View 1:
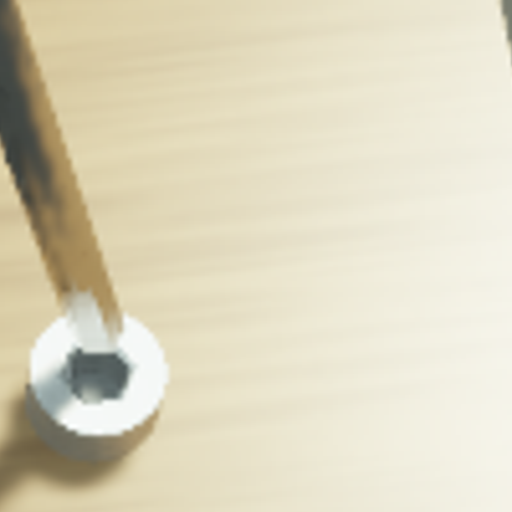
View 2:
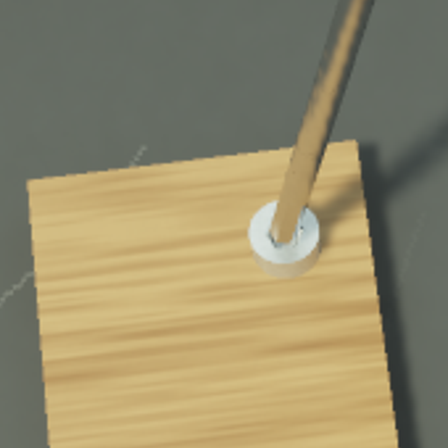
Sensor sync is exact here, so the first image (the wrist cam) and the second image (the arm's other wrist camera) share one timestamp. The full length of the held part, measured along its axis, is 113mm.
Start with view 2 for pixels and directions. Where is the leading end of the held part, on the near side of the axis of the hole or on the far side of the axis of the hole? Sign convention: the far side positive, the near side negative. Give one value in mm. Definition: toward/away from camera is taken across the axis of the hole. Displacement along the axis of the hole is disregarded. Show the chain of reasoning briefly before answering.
View 2: lower end at (283, 232), hole at (284, 231)
View 1: lower end at (98, 332), hole at (97, 371)
Let g be the gap along the axis, d the offset away from view 2's camera, and s the offset to the right in view 2
s ≈ -0.1 mm
In view 2 it looks -0.1 mm out along the axis: 0.44 g + 0.9 d = -0.1
In view 1 it looks 2.4 mm out along the axis: 0.43 g - 0.84 d - 0.32 s = 2.4
Solving: g = 2.7 mm, d = -1.4 mm
Final answer: -1.4
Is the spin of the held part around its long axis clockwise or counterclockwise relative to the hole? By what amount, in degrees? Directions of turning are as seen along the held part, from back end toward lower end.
8° clockwise
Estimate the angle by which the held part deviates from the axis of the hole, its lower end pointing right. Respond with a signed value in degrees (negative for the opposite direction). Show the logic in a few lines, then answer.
Lower end at (283, 232)
30 mm back along its center line: (322, 108)
If it were straight, that would be at (262, 112)
The difference has a component of 59.4 px right
At about 9.13 px/mm, that's 59.4 / 9.13 = 6.5 mm
Its back end leans asin(6.5 / 30) = 13° that way, so its lower end points left
Final answer: -13
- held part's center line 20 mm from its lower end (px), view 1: (50, 196)
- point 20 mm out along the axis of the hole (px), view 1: (123, 227)
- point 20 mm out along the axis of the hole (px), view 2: (271, 155)
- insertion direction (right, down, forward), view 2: [0.00, 0.33, 0.94]
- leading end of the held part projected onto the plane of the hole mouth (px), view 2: (284, 242)
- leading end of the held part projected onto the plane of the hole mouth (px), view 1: (95, 351)
